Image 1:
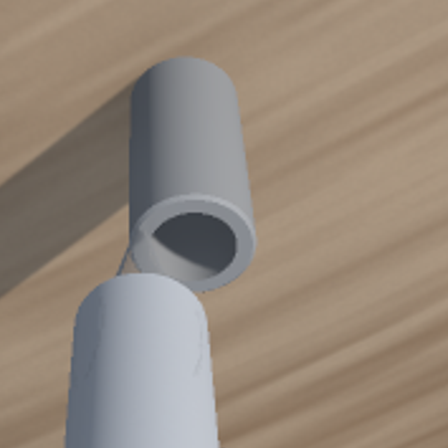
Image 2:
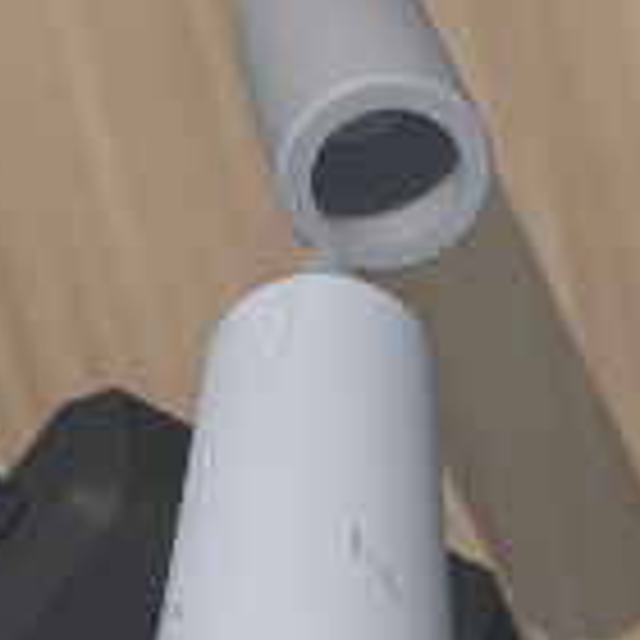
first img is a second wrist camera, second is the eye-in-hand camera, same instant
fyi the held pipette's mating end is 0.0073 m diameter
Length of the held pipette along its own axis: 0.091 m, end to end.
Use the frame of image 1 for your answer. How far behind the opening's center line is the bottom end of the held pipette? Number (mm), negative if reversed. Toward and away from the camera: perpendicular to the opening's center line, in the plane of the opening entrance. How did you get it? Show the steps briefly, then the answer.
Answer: Image 1: leading end at [140, 235], opening at [193, 247]
Image 2: leading end at [327, 250], opening at [387, 178]
Let g be the gap along the axis, d the offset away from image 1's camera, and s the offset to the right in image 1
s ≈ -5.1 mm
In image 1 it looks -1.5 mm out along the axis: 0.63 g + 0.78 d + 0.03 s = -1.5
In image 2 it looks -4.6 mm across the axis (right is positive): 0.8 d + 0.6 s = -4.6
Solving: g = 0.2 mm, d = -1.9 mm
Answer: -1.9
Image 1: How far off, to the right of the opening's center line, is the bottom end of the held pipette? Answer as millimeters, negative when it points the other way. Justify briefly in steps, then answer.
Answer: Leading end at [140, 235], opening at [193, 247]
Gap along the axis ≈ 0.3 mm
Pushed straight in, it lands at [140, 233]
Its miss has a component of 52.3 px to the left
Scale that way ≈ 10.22 px/mm
Offset = 52.3 / 10.22 = 5.1 mm
Answer: -5.1
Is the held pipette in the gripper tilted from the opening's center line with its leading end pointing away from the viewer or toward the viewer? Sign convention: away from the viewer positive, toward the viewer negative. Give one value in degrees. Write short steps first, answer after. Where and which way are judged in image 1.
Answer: If it were straight, the held pipette would be seen about 38° from end-on
It's seen about 29° from end-on
Its tail end leans 38 - 29 = 9° toward the viewer, so its leading end points away from the viewer
Answer: 9
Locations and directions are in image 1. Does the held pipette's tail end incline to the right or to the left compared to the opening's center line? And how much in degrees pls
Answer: 0°
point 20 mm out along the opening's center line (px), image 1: [202, 392]
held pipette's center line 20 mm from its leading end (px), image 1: [140, 351]
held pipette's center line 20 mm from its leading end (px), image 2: [319, 405]
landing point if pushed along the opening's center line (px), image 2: [327, 248]
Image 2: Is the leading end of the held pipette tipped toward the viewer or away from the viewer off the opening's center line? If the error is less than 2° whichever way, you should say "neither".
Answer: away
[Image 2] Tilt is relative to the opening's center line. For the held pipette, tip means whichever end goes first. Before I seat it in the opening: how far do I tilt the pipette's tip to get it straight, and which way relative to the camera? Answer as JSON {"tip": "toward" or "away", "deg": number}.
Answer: {"tip": "toward", "deg": 5}
